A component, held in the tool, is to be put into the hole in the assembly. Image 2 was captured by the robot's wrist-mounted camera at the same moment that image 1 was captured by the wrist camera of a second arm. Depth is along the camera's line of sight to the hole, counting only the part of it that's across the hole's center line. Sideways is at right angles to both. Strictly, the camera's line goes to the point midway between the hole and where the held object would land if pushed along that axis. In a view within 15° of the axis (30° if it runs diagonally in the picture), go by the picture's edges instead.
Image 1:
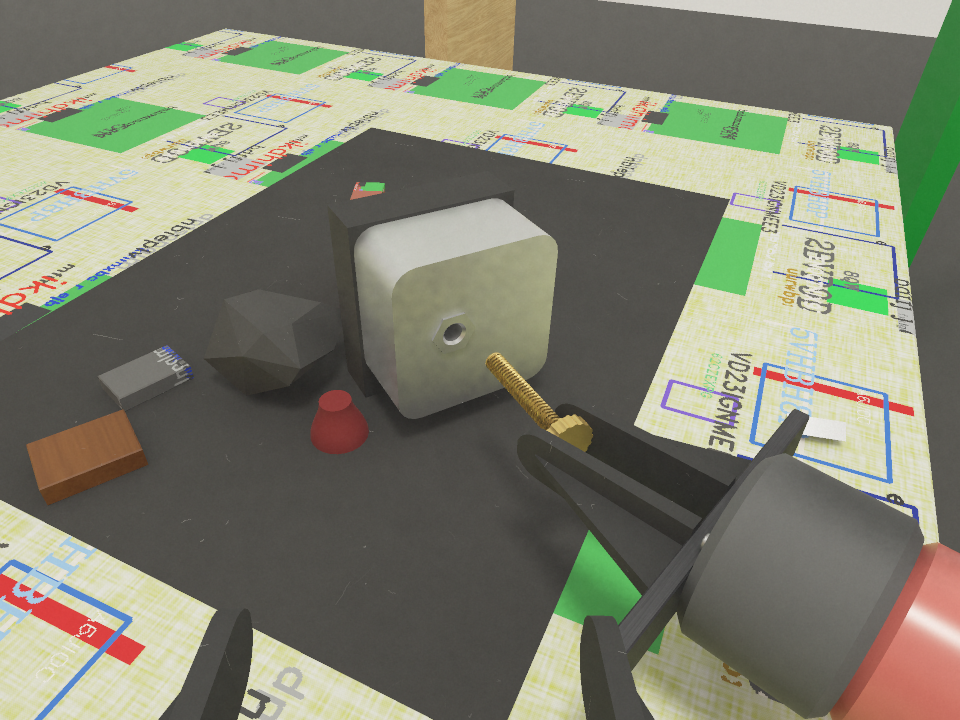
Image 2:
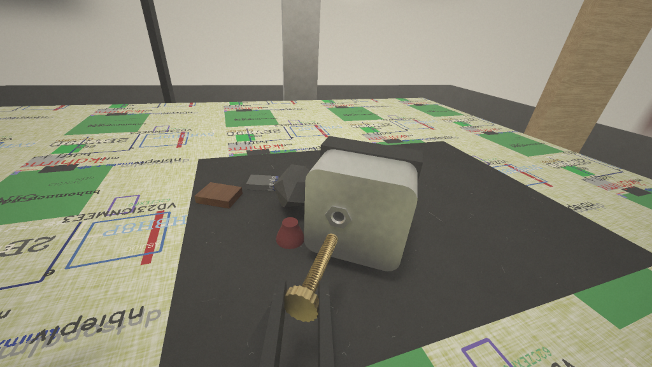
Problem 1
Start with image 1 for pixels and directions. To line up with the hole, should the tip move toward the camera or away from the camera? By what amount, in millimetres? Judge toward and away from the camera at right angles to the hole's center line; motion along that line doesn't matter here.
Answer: away, 2 mm
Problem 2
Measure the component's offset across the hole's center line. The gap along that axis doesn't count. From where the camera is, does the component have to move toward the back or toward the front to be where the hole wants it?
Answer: back
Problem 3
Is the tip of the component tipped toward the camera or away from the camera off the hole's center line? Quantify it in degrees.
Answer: away, 1.5 deg
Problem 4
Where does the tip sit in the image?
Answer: (493, 360)
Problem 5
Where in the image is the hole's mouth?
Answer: (454, 334)
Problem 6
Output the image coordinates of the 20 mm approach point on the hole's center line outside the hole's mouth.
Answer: (477, 359)
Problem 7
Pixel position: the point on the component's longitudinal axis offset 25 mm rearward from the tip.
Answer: (525, 395)
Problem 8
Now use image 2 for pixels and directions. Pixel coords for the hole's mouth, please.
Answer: (338, 217)
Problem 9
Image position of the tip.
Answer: (332, 238)
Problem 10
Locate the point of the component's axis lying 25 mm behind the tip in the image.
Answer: (319, 264)
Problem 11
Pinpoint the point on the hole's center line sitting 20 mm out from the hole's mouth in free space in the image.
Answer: (330, 234)
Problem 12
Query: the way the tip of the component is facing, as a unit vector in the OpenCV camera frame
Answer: [0.31, -0.45, 0.84]
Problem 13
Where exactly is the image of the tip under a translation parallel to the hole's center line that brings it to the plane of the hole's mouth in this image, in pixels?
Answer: (342, 214)
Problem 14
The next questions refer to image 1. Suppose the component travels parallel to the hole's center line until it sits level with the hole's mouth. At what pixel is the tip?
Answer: (460, 324)
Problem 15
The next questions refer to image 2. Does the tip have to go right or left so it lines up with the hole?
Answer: left
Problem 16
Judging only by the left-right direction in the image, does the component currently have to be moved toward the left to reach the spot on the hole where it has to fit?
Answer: Yes
